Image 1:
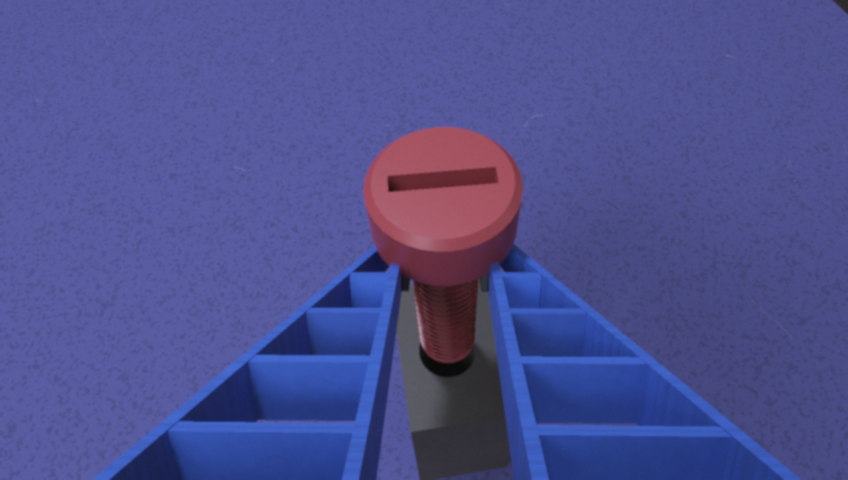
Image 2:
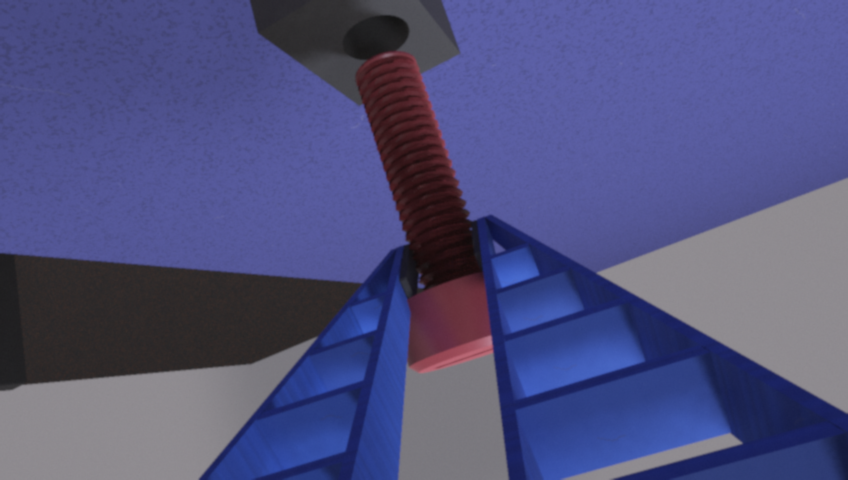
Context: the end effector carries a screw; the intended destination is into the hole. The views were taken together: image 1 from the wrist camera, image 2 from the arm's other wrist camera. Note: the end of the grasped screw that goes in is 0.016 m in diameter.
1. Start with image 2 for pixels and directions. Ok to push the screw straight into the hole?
Yes. It's lined up and straight, so slide it straight in.

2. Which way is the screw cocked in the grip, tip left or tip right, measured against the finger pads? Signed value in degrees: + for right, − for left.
-1

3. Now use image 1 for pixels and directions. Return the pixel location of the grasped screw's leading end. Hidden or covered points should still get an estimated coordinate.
(447, 337)

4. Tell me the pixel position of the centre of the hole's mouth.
(447, 350)

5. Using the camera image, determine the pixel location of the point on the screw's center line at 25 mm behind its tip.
(446, 296)

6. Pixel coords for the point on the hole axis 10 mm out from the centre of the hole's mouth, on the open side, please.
(447, 336)

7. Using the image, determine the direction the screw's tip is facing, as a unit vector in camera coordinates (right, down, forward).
[0.05, 0.56, 0.83]

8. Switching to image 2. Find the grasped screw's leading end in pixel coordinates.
(385, 69)

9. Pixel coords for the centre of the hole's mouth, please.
(376, 38)

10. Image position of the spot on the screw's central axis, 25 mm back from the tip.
(415, 160)

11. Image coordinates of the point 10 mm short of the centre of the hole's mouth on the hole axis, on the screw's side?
(386, 72)

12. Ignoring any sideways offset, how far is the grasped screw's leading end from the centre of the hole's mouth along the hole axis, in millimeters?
9 mm

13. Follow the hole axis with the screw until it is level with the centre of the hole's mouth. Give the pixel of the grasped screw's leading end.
(375, 38)

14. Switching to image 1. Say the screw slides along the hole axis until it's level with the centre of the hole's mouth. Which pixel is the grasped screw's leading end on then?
(447, 350)

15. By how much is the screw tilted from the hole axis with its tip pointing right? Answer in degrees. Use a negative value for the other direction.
+1

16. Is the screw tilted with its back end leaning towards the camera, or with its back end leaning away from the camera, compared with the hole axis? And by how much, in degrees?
1° away
